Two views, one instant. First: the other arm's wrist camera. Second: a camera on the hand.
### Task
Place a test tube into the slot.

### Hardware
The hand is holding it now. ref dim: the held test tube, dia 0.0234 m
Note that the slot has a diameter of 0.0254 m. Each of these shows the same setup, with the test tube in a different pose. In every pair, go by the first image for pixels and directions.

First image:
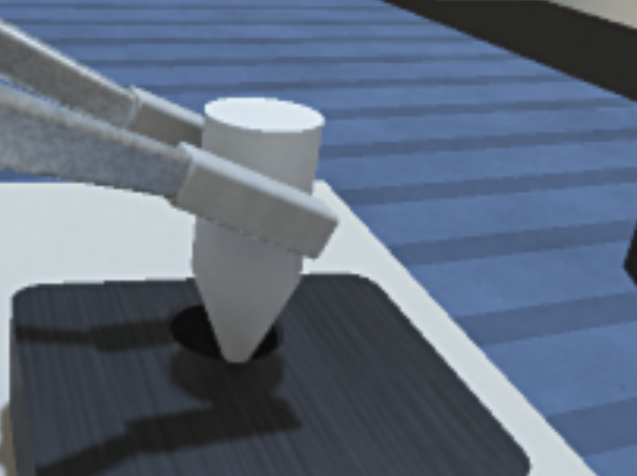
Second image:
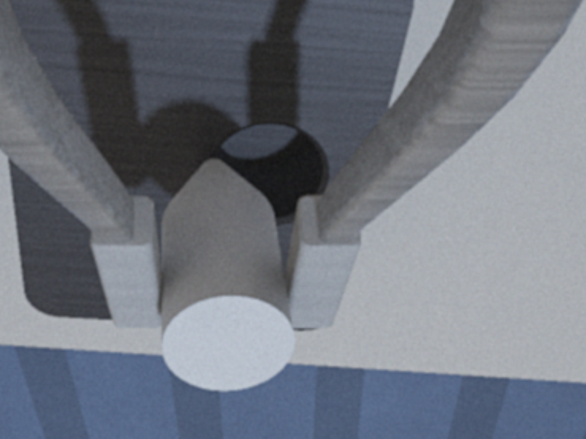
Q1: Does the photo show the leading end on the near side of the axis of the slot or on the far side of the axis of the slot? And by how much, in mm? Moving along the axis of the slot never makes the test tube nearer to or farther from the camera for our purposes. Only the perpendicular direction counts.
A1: Near side, 11.8 mm
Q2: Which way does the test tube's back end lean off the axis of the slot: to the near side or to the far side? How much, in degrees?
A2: Far side, 2°
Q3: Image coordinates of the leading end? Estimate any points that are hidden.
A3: (236, 355)
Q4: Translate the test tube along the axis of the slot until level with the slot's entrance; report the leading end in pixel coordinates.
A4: (235, 356)
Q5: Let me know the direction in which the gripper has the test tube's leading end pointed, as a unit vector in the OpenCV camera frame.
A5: [-0.07, 0.92, 0.39]
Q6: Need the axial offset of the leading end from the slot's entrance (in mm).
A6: 0.3 mm

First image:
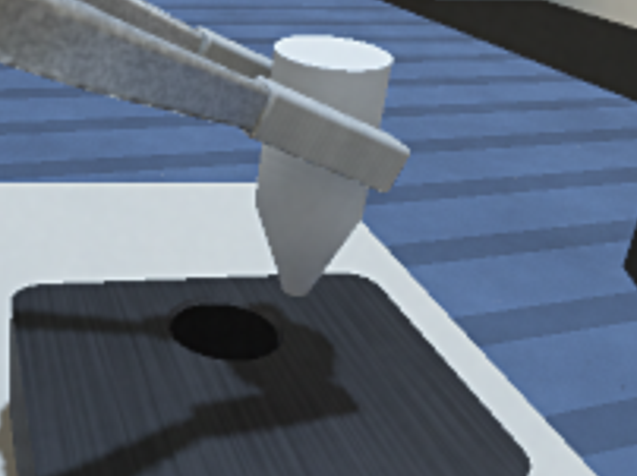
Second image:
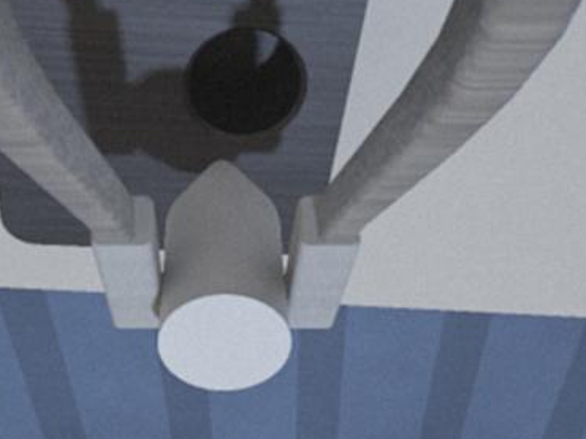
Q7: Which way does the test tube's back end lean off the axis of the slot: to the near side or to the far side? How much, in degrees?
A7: Near side, 2°
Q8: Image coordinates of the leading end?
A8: (295, 289)
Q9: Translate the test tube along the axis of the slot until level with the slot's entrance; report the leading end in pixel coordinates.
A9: (287, 333)
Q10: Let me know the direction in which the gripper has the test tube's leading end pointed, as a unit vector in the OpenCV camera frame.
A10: [-0.07, 0.89, 0.45]
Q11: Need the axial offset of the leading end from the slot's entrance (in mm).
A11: 11.9 mm

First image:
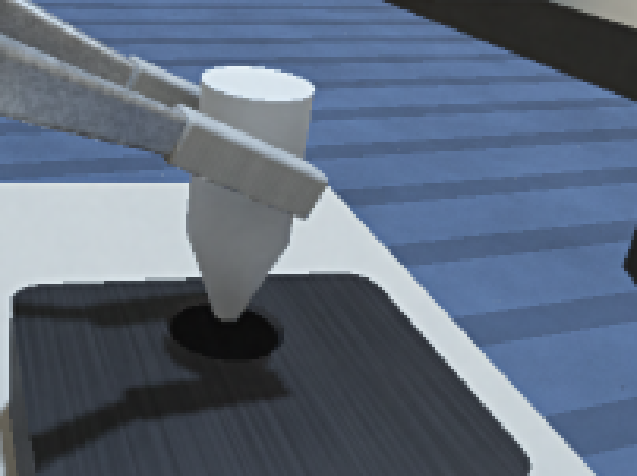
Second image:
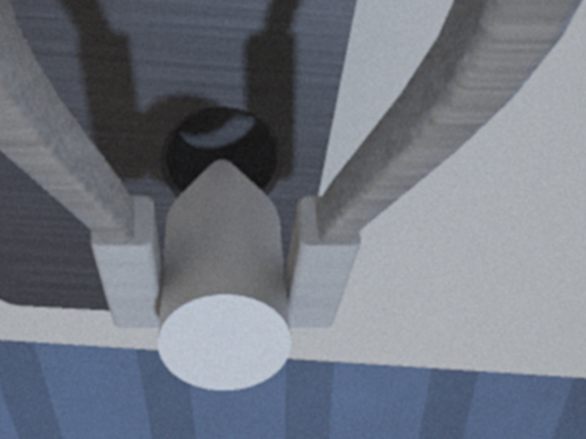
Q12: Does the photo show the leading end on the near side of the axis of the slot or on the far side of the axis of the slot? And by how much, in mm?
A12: 0.0 mm
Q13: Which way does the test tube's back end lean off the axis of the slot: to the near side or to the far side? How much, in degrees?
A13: 0°
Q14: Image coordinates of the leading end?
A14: (226, 313)
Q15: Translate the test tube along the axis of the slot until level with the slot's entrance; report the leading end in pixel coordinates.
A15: (224, 326)
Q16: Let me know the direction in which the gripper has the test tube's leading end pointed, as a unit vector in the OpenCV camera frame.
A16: [-0.09, 0.90, 0.43]
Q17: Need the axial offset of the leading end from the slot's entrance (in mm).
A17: 3.5 mm
